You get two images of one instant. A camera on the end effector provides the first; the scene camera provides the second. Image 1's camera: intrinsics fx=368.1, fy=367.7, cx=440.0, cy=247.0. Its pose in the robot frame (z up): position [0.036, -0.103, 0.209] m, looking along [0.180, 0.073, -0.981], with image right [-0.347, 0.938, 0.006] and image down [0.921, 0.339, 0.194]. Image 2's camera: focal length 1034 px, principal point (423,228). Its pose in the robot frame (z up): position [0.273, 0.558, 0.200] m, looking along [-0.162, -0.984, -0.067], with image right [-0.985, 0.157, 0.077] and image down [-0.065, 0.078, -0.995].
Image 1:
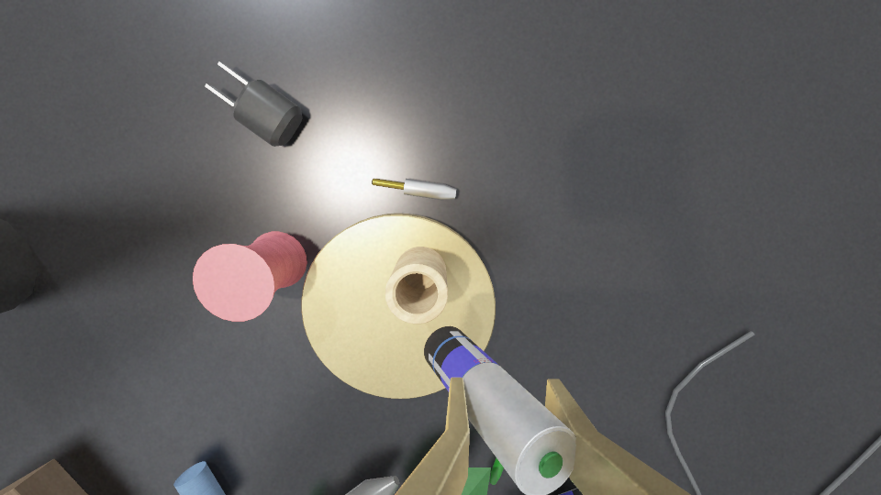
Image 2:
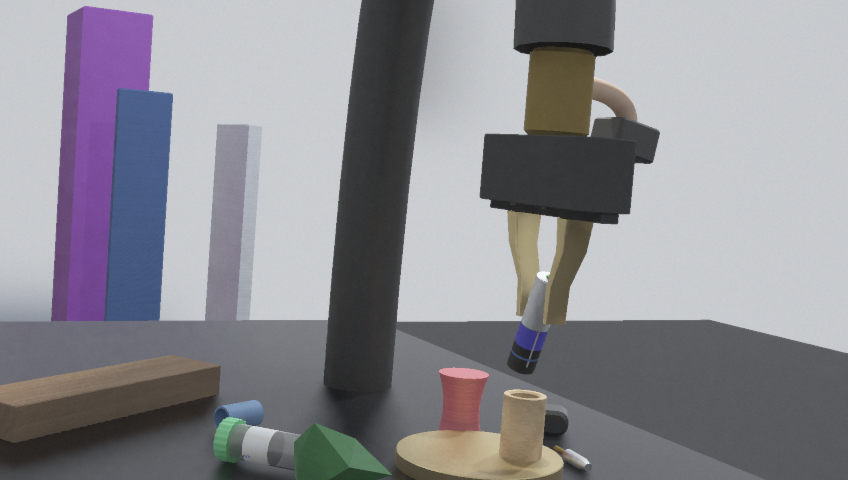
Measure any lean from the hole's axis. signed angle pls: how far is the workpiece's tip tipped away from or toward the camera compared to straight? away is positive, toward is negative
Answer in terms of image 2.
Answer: +17°
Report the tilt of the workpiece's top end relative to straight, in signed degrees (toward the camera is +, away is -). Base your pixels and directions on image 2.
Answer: +17°
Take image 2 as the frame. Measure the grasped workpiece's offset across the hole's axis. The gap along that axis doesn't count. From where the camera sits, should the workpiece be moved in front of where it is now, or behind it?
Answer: behind
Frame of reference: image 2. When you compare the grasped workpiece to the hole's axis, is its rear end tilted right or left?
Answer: Right
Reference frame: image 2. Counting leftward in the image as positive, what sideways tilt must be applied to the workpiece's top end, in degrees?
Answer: 13°
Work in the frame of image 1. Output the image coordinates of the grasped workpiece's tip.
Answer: (445,347)
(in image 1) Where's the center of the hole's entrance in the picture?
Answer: (416,294)
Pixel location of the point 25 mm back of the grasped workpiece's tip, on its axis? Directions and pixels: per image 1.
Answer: (473,378)
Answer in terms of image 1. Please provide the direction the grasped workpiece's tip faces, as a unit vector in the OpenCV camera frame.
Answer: [-0.37, -0.17, 0.91]
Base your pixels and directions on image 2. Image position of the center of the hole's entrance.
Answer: (525,394)
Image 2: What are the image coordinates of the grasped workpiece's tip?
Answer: (520,367)
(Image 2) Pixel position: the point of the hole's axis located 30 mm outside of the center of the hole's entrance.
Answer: (529,349)
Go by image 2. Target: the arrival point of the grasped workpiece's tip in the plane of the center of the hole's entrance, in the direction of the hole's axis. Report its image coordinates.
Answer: (517,400)
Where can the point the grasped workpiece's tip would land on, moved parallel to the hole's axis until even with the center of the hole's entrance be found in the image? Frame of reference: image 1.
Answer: (444,325)
